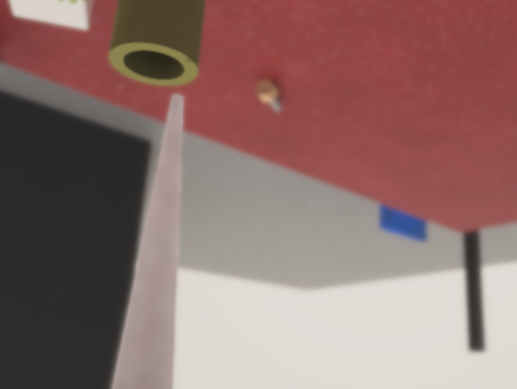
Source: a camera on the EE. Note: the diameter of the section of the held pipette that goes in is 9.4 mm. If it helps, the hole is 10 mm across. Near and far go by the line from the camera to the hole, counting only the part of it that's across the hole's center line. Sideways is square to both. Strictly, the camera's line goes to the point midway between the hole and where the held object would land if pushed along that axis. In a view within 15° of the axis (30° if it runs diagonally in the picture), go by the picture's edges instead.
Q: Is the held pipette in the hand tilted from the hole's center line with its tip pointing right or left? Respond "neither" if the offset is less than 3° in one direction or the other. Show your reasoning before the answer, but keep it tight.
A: Tip at (177, 96)
30 mm back along its center line: (156, 275)
If it were straight, that would be at (156, 275)
The difference has a component of 0.0 px left
At about 7.04 px/mm, that's 0.0 / 7.04 = 0.0 mm
Its tail end leans asin(0.0 / 30) = 0° that way
Answer: neither
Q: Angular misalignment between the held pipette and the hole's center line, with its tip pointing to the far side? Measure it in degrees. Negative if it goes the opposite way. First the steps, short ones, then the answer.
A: Tip at (177, 96)
30 mm back along its center line: (156, 275)
If it were straight, that would be at (156, 275)
The difference has a component of 0.0 px to the near side
At about 1.15 px/mm, that's 0.0 / 1.15 = 0.0 mm
Its tail end leans asin(0.0 / 30) = 0° that way
Answer: 0
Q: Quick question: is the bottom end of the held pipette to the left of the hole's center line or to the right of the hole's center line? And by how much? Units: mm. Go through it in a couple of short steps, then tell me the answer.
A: Tip at (177, 96), hole at (154, 65)
Gap along the axis ≈ 6.9 mm
Pushed straight in, it lands at (182, 60)
Its miss has a component of 26.9 px right
Scale that way ≈ 6.23 px/mm
Offset = 26.9 / 6.23 = 4.3 mm
Answer: 4.3 mm right
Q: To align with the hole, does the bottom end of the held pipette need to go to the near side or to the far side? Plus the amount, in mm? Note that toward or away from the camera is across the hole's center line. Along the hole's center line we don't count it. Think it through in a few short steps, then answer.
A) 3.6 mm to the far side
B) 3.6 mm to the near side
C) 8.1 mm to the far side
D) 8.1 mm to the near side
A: Tip at (177, 96), hole at (154, 65)
Gap along the axis ≈ 6.9 mm
Pushed straight in, it lands at (182, 60)
Its miss has a component of 10.1 px to the near side
Scale that way ≈ 2.81 px/mm
Offset = 10.1 / 2.81 = 3.6 mm
Answer: A
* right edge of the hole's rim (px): (184, 71)
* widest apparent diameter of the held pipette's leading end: 12 px
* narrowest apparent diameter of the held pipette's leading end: 5 px
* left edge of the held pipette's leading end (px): (171, 95)
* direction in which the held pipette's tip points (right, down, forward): [0.00, -0.95, 0.32]
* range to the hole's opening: 11.4 cm
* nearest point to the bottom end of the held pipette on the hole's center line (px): (149, 101)
